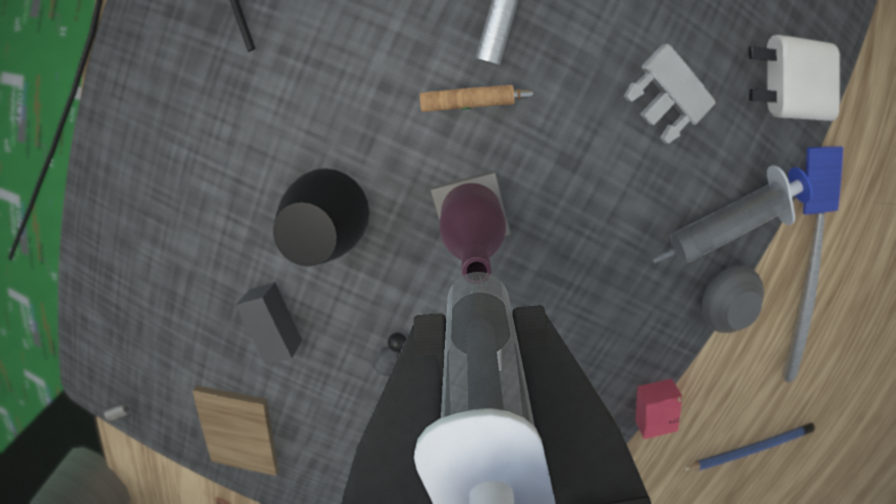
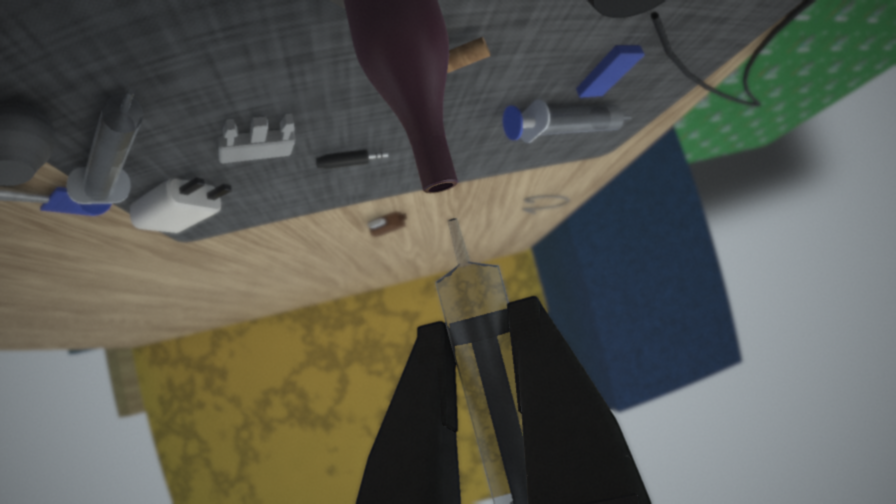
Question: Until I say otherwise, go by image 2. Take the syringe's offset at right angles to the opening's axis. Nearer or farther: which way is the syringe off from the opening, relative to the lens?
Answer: Farther

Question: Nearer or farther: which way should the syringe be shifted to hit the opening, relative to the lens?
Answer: Nearer

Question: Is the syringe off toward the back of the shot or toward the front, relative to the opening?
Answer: Toward the back

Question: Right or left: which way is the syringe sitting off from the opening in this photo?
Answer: right
